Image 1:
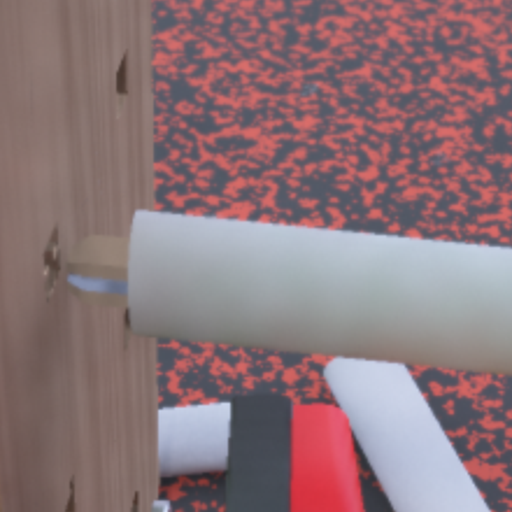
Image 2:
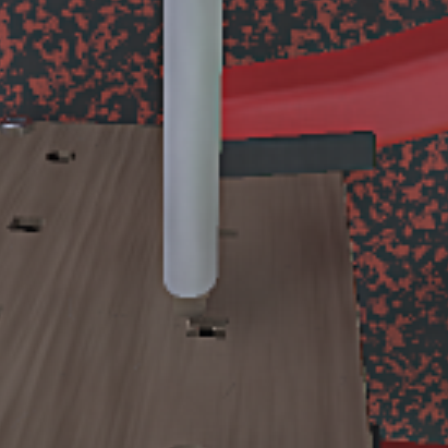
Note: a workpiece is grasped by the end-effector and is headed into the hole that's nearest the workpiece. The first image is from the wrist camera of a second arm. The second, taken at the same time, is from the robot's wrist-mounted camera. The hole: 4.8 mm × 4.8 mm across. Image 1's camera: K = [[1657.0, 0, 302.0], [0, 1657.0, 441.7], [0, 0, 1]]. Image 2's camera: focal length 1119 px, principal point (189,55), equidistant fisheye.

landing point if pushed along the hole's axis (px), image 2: (189,318)
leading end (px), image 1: (70,267)
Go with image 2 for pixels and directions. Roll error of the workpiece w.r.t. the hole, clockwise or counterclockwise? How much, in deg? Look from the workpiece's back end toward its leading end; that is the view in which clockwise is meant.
0 degrees
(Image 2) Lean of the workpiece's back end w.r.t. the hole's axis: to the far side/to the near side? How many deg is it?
0 degrees
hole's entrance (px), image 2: (206,327)
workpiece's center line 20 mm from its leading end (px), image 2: (191,176)
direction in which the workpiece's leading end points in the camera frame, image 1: [-0.99, -0.11, 0.06]
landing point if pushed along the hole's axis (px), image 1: (59,266)
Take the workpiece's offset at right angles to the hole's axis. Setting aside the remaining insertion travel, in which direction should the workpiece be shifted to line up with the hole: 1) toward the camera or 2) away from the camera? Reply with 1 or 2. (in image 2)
1
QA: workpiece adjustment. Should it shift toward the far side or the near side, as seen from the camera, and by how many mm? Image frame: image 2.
Near side, 2 mm
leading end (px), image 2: (189,312)
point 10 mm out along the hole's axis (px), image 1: (170,274)
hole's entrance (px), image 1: (52,262)
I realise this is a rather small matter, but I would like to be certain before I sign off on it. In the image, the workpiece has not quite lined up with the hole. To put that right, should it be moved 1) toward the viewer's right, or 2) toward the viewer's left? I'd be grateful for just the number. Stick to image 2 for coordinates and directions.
1
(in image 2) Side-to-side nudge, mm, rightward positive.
2 mm
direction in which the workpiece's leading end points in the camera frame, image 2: [-0.01, 0.96, 0.29]
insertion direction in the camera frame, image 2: [0.00, 0.96, 0.29]
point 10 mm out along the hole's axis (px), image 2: (207,260)
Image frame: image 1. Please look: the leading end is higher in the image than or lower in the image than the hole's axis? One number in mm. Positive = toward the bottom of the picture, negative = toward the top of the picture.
0
